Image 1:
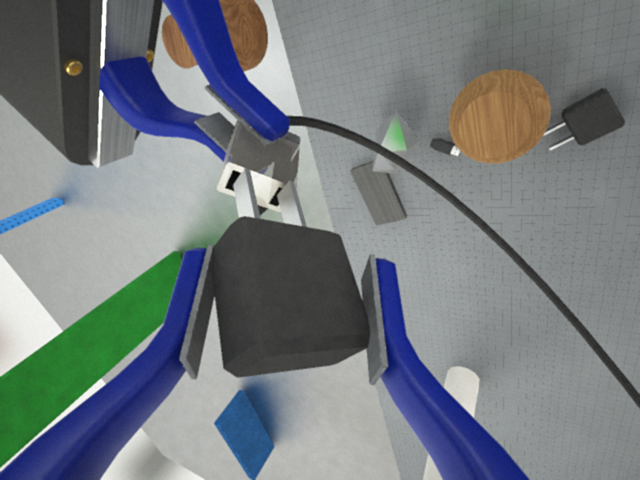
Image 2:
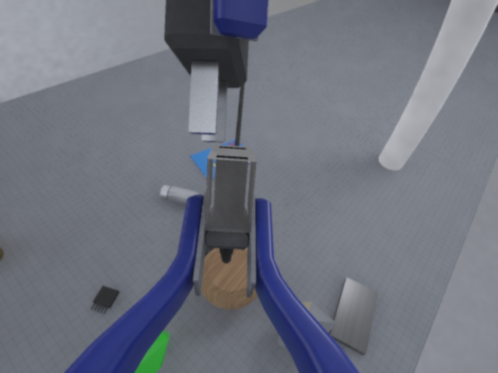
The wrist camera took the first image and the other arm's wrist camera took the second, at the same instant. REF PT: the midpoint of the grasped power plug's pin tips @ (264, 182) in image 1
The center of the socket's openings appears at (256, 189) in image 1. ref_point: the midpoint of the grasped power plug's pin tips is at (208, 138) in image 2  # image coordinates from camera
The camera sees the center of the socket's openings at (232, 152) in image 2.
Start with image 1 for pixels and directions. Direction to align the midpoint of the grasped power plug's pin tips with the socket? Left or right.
Left

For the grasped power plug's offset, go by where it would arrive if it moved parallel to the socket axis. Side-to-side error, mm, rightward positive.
2 mm

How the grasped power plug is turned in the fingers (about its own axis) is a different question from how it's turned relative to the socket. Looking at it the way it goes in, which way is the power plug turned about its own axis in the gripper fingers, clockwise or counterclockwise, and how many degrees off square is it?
31° clockwise

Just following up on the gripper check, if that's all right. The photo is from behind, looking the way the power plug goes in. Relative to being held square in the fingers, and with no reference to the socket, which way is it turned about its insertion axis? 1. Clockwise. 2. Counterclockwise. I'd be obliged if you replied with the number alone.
1

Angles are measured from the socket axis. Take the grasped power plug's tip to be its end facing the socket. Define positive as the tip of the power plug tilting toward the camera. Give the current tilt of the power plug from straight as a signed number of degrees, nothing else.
3

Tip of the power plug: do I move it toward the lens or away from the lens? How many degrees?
Away from the lens, 3°

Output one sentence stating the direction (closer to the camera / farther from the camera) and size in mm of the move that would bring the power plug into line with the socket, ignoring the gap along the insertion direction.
Move it 6 mm farther from the camera.

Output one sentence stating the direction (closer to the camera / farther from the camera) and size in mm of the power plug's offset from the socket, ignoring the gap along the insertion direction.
The power plug is 6 mm closer to the camera.

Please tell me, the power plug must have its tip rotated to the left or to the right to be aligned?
To the right.

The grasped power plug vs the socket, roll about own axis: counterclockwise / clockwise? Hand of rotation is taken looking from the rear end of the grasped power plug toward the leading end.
Clockwise

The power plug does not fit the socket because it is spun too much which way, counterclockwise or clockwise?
clockwise
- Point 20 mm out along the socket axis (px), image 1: (246, 249)
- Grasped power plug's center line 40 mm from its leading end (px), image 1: (299, 334)
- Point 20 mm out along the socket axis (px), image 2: (237, 69)
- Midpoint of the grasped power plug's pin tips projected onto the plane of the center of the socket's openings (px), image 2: (208, 150)
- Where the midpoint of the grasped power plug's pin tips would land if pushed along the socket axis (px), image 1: (265, 174)

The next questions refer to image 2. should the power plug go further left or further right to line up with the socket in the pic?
further right

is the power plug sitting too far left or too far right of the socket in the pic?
too far left
